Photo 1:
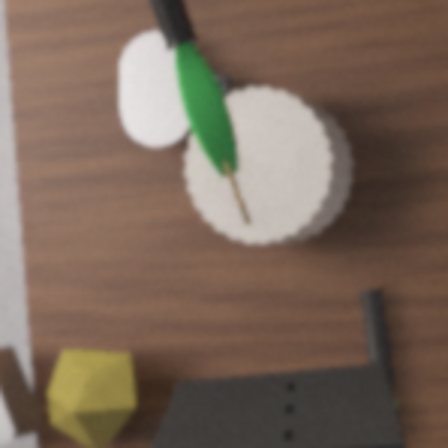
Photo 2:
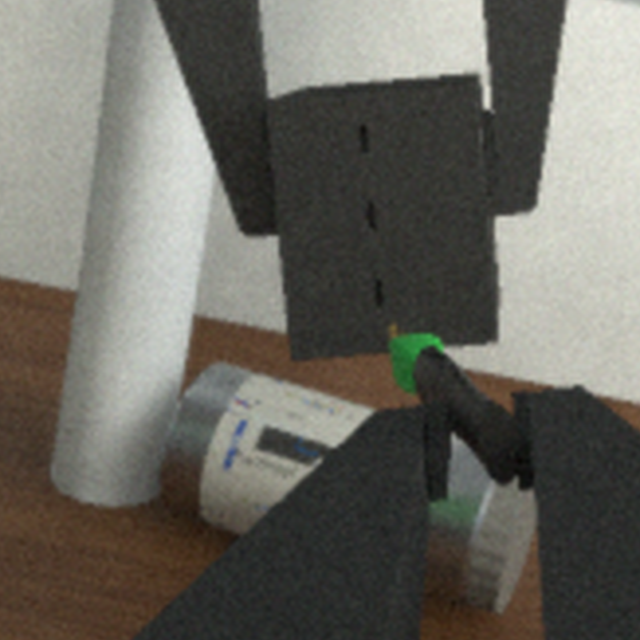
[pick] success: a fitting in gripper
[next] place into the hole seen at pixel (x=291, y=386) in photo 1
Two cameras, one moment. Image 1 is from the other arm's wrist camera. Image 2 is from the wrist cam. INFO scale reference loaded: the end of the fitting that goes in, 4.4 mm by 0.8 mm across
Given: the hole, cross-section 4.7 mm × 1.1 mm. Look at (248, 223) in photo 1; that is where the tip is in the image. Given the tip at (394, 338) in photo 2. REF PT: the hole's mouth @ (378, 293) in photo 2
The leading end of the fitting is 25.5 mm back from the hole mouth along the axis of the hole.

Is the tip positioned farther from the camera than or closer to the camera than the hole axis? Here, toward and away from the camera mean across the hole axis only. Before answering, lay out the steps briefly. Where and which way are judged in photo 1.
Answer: Tip at (248, 223), hole at (291, 386)
Gap along the axis ≈ 25.5 mm
Pushed straight in, it lands at (264, 385)
Its miss has a component of 3.9 px farther from the camera
Scale that way ≈ 1.64 px/mm
Offset = 3.9 / 1.64 = 2.4 mm
Answer: farther
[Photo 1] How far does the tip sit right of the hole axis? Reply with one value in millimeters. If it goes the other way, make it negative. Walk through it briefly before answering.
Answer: Tip at (248, 223), hole at (291, 386)
Gap along the axis ≈ 25.5 mm
Pushed straight in, it lands at (264, 385)
Its miss has a component of 25.9 px left
Scale that way ≈ 6.43 px/mm
Offset = 25.9 / 6.43 = 4.0 mm
Answer: -4.0
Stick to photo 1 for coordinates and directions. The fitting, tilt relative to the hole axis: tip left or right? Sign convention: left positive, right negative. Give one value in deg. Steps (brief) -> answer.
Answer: Tip at (248, 223)
30 mm back along its center line: (178, 32)
If it were straight, that would be at (227, 21)
The difference has a component of 50.8 px left
At about 6.85 px/mm, that's 50.8 / 6.85 = 7.4 mm
Its tail end leans asin(7.4 / 30) = 14° that way, so its tip points right
Answer: -14
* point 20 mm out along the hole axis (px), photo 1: (278, 259)
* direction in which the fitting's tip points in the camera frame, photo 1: [0.32, 0.92, 0.21]
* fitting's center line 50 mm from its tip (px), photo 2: (473, 418)
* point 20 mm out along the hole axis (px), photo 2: (367, 318)
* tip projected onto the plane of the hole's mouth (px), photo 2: (405, 304)
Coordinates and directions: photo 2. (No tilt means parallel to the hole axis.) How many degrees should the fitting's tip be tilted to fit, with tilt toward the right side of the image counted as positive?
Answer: 14°
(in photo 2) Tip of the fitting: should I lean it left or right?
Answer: Right.
